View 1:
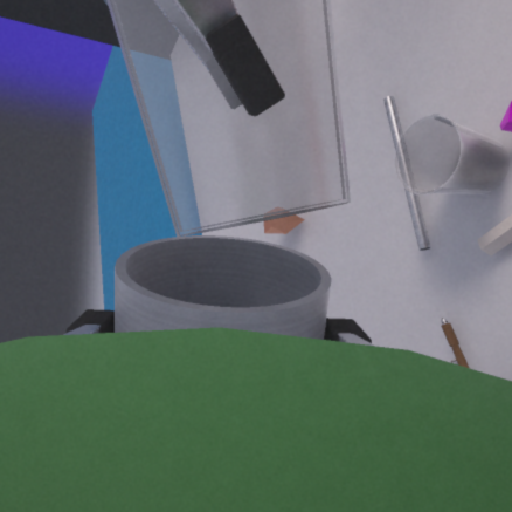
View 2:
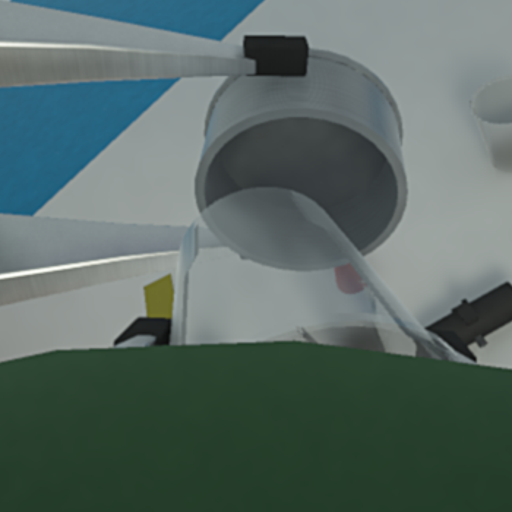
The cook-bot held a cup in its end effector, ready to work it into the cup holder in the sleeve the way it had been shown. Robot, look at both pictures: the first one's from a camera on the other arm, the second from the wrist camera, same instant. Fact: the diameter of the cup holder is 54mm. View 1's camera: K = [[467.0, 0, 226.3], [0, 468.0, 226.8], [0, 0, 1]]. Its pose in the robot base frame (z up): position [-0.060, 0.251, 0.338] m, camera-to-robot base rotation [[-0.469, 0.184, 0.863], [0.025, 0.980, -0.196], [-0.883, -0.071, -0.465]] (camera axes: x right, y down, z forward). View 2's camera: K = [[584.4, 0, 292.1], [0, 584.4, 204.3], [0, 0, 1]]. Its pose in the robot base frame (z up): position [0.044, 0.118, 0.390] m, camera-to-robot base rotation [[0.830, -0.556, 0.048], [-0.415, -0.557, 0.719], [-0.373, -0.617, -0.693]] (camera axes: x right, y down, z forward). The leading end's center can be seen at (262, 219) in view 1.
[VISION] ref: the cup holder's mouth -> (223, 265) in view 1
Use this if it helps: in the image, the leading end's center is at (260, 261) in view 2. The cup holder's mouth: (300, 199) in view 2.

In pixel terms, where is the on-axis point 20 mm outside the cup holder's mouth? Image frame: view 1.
(228, 195)

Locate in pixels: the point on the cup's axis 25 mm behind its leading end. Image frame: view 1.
(243, 120)

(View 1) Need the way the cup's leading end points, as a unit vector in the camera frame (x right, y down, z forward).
[0.20, 0.98, 0.02]

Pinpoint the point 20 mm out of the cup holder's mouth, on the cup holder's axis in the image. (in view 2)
(298, 250)

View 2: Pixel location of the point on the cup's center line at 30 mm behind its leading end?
(282, 331)

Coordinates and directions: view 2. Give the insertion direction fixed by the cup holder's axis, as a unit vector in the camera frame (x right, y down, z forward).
[0.04, -0.66, 0.75]

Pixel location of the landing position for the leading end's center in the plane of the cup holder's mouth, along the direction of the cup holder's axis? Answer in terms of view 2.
(264, 219)

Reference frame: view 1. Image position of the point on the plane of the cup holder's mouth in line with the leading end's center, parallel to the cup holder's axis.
(257, 280)

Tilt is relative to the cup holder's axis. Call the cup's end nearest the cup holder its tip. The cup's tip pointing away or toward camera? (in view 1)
toward

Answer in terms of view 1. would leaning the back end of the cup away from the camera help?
no

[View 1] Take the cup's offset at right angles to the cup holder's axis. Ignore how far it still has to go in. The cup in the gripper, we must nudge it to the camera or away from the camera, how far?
Away from the camera, 9.1 mm.

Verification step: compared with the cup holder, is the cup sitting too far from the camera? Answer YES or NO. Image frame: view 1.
NO
